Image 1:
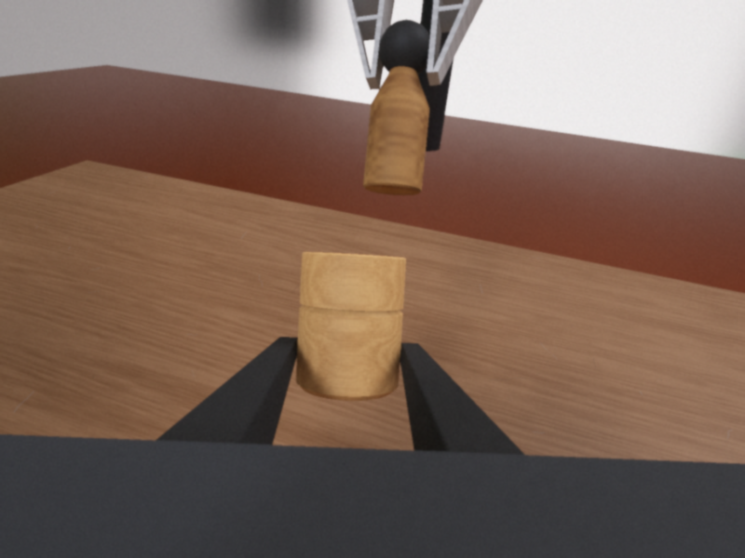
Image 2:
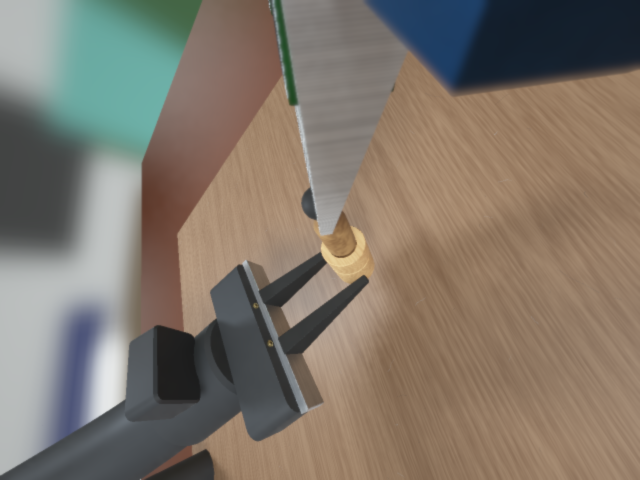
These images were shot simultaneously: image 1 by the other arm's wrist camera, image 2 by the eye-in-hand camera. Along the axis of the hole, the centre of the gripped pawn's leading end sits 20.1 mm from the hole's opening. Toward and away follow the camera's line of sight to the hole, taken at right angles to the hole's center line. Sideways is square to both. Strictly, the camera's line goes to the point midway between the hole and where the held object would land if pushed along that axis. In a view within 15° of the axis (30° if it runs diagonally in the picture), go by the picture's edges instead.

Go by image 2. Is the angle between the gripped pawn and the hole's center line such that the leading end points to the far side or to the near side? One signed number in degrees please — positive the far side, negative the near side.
2.0
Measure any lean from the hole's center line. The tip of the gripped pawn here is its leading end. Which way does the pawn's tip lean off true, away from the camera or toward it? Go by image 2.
Away
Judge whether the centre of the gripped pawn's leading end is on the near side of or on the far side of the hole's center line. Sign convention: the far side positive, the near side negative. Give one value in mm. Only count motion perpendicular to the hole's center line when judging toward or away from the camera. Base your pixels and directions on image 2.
-10
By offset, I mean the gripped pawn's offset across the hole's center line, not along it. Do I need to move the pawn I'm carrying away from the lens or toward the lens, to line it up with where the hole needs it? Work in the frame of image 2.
I need to move it away from the lens.
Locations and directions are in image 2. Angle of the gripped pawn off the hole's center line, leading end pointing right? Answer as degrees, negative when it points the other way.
-0.7
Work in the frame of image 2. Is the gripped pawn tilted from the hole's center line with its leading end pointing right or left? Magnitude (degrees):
left, 0.7 degrees
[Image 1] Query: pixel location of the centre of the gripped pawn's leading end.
(392, 190)
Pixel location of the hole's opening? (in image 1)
(354, 255)
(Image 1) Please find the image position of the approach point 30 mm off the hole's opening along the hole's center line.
(359, 155)
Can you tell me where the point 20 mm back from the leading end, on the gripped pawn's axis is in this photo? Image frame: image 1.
(398, 123)
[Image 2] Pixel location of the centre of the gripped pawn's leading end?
(341, 242)
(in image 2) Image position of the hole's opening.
(342, 244)
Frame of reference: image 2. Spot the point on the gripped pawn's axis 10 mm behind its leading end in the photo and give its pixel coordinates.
(337, 235)
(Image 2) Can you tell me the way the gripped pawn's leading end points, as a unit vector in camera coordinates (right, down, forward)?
[0.31, 0.44, 0.84]
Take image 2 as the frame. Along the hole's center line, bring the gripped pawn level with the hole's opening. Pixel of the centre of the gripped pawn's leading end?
(349, 256)
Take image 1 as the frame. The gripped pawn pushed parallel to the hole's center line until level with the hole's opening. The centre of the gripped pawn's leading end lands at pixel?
(388, 257)
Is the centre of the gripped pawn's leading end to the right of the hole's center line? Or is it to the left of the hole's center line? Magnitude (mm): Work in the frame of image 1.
right, 10 mm
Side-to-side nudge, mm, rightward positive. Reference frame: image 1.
-10 mm
